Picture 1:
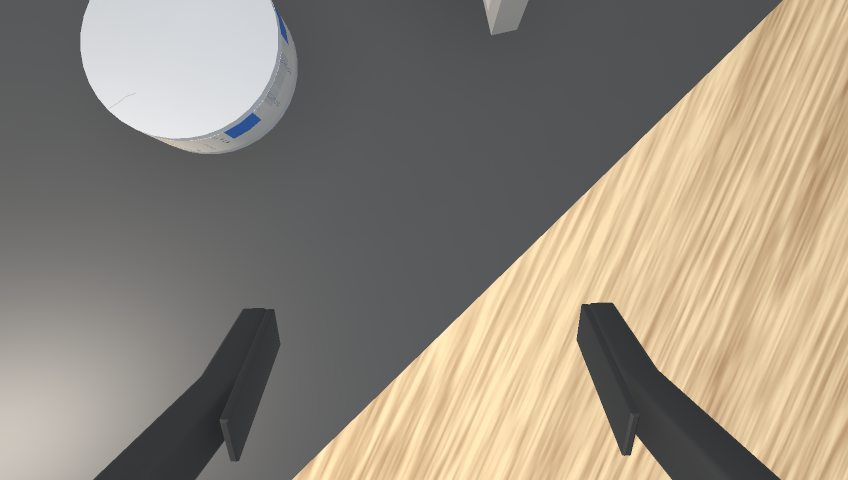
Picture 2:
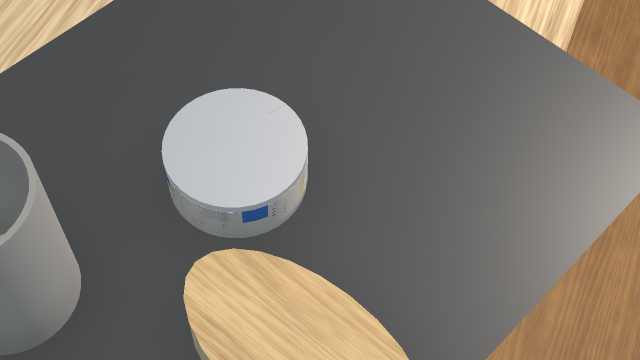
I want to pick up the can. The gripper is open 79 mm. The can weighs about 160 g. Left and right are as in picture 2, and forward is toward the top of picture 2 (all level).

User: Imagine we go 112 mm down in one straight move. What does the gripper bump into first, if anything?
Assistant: Nothing
